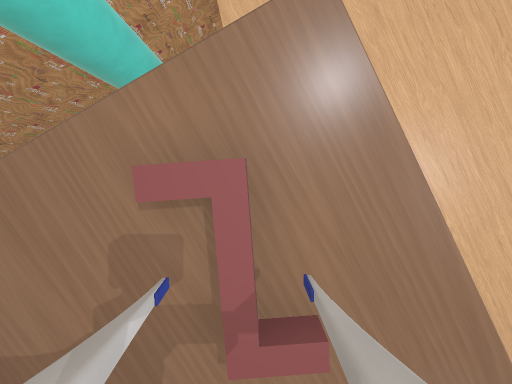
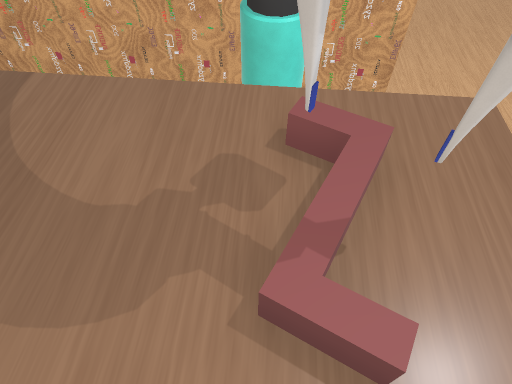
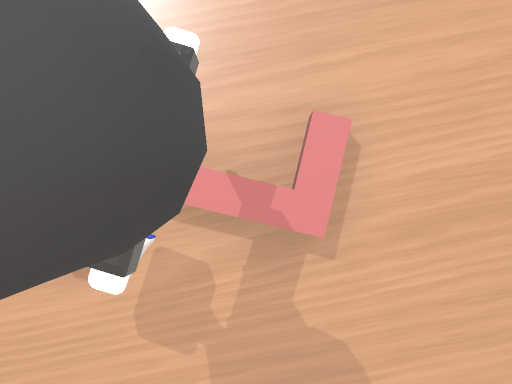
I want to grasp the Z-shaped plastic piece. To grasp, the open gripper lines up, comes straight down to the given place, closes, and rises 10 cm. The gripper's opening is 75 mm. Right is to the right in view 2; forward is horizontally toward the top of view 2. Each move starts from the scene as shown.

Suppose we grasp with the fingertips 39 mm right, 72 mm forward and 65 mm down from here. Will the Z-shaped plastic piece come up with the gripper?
No

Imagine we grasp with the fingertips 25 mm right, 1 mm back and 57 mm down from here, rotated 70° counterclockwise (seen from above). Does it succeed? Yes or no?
No

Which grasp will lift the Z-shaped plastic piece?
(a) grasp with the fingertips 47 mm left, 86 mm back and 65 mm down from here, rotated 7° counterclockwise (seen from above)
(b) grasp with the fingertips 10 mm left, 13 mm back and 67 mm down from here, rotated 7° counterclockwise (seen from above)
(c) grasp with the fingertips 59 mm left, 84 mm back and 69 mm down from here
(b)

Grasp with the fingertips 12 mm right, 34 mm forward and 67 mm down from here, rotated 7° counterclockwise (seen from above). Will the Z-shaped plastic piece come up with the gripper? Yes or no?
Yes

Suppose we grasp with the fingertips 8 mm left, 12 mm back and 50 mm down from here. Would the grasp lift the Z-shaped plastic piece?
Yes.

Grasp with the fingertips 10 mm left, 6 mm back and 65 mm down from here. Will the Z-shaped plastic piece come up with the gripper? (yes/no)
yes

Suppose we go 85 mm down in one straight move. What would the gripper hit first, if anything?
The table

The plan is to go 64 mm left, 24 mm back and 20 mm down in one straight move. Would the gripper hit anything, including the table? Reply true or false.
false

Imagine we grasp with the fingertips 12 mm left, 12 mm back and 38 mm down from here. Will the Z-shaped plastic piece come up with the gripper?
No.

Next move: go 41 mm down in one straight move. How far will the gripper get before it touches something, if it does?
All the way

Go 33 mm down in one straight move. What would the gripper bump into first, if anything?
Nothing

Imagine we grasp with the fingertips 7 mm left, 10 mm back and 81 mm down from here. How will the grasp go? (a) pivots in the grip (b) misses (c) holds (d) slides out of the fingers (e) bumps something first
e
